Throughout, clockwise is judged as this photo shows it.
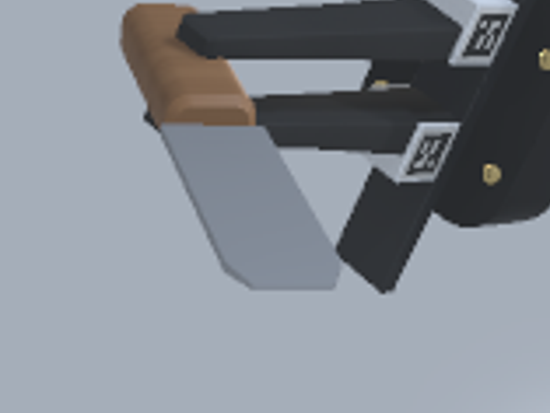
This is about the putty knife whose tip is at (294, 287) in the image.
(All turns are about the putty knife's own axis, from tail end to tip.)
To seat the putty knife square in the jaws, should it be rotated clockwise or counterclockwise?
Clockwise
